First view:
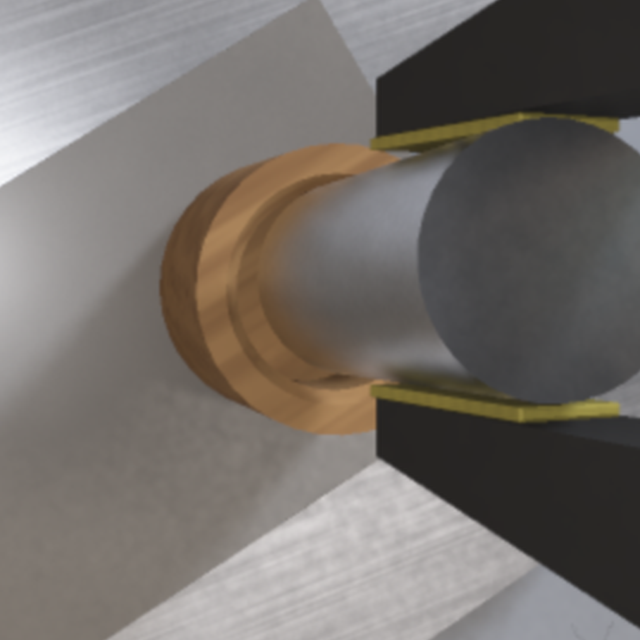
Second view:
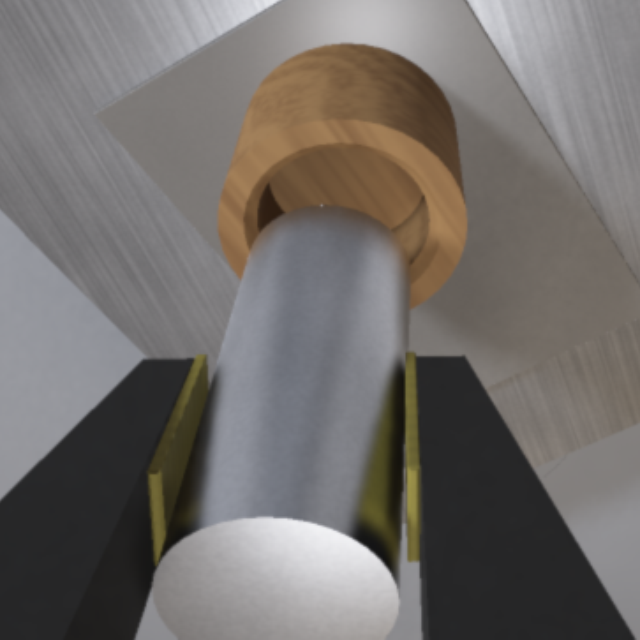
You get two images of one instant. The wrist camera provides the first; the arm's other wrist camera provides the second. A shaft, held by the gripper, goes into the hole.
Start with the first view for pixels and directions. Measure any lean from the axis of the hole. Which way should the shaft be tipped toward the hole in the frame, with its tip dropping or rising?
rising
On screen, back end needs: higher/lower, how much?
Lower, 2°
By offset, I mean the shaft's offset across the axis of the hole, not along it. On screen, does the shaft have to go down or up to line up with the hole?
Down
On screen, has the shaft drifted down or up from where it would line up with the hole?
Up
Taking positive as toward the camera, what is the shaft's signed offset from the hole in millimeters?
+1.7 mm
